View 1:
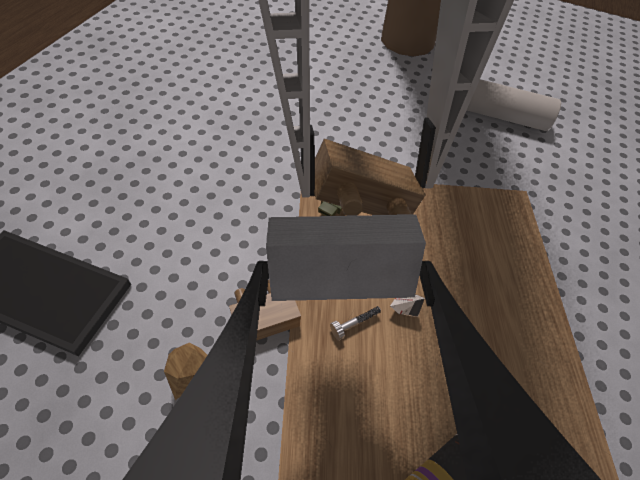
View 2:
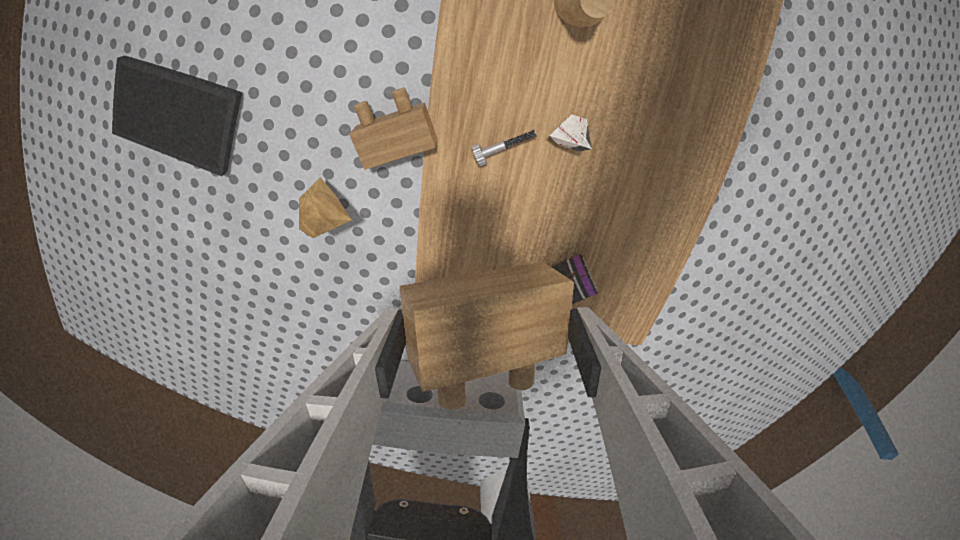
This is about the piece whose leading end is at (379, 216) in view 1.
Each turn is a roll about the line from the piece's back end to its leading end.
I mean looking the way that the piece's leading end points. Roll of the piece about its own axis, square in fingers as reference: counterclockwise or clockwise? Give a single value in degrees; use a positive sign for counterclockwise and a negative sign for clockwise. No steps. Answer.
23.0

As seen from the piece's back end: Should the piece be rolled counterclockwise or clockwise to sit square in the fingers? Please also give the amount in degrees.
23.0° clockwise

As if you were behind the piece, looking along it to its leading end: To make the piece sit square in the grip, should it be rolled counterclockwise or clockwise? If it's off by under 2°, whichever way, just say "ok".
clockwise
